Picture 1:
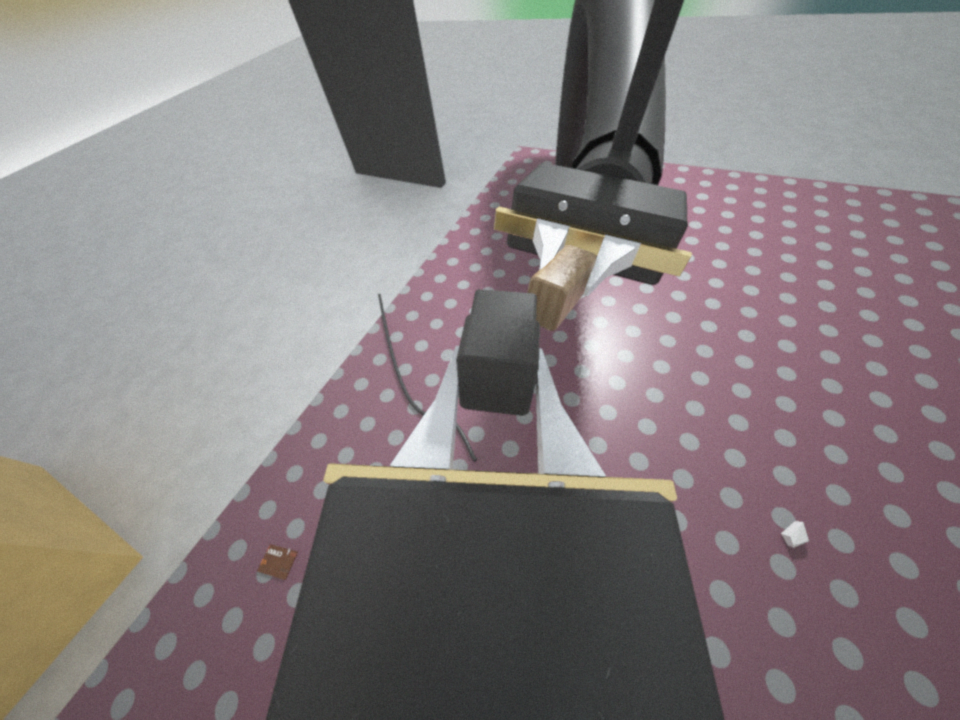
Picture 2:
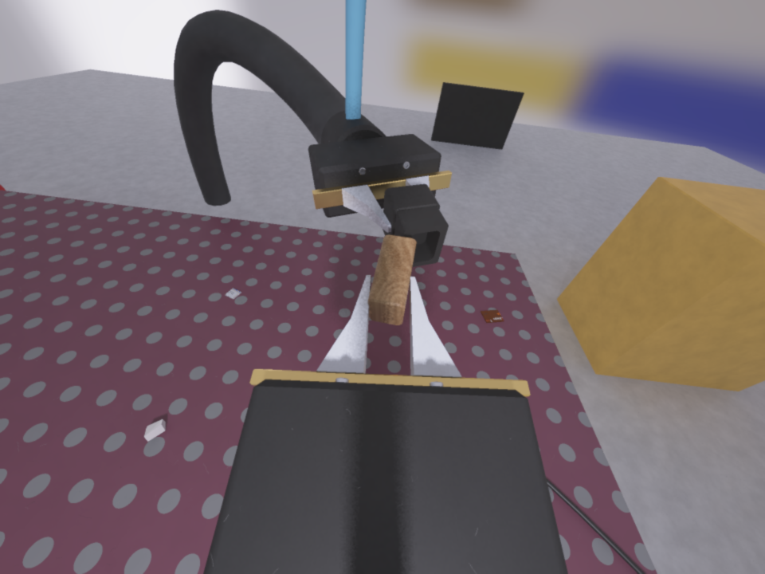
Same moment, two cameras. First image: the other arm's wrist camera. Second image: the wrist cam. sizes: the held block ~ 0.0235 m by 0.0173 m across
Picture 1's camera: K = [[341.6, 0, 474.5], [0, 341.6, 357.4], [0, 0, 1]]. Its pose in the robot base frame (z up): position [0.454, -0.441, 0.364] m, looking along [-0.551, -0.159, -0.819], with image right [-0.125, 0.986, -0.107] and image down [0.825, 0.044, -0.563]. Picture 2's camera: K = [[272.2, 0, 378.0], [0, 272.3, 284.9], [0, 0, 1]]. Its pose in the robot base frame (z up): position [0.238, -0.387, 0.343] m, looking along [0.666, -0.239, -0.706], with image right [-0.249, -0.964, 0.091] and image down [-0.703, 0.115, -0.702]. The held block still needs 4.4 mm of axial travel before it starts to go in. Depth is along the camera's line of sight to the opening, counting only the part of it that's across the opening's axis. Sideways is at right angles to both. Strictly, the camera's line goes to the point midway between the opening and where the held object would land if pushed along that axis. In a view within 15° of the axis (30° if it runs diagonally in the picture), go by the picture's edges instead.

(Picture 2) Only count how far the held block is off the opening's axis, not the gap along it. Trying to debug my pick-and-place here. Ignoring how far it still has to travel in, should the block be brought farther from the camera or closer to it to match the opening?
Farther

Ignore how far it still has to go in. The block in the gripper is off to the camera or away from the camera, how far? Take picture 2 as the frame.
To the camera, 12 mm.

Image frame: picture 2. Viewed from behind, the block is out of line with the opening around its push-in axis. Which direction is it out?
Counterclockwise

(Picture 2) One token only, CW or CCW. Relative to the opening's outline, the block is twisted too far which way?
CCW

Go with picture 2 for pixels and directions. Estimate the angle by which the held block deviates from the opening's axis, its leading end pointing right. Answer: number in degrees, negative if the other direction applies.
+26

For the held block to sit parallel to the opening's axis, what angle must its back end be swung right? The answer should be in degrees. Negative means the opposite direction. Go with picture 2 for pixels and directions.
+26

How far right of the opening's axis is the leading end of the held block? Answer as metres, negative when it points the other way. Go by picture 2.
-0.012

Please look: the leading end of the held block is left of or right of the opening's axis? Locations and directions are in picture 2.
left
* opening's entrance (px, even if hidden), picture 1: (503, 319)
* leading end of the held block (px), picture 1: (542, 305)
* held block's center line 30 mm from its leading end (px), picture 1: (568, 277)
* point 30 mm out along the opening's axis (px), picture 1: (508, 278)
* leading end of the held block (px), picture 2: (399, 249)
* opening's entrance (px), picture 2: (422, 248)
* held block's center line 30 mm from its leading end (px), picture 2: (389, 296)
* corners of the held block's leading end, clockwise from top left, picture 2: (385, 234), (415, 238), (411, 263), (385, 259)
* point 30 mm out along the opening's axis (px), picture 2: (441, 287)
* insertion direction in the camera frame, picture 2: [-0.24, -0.77, 0.59]
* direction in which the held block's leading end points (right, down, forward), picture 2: [0.20, -0.84, 0.50]
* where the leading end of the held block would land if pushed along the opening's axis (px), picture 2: (397, 244)
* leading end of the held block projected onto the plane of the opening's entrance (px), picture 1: (542, 312)

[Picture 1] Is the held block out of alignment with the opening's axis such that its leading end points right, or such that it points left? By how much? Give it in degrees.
left, 25 degrees

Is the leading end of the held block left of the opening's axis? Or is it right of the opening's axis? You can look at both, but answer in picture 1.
right
